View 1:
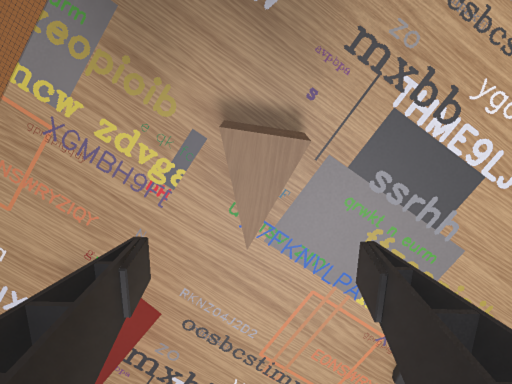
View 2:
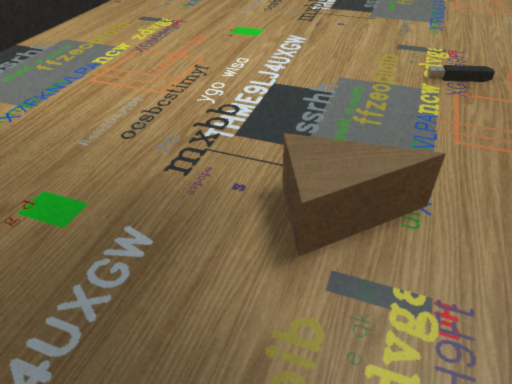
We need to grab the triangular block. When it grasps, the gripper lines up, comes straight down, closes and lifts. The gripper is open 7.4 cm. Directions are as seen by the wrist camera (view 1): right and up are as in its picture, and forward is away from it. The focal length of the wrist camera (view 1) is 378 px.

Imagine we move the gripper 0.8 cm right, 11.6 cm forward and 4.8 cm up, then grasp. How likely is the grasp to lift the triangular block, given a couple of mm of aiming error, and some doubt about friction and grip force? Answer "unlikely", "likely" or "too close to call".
likely

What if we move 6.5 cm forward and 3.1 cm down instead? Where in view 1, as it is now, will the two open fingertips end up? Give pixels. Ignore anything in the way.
(184, 294) and (324, 297)

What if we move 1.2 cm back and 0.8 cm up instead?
(139, 239) and (367, 243)

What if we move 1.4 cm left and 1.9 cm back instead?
(86, 269) and (329, 274)

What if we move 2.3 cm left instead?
(85, 258) and (293, 262)

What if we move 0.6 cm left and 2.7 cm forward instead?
(153, 247) and (326, 250)

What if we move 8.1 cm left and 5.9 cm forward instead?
(24, 238) and (169, 240)

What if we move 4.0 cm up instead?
(150, 146) and (357, 150)
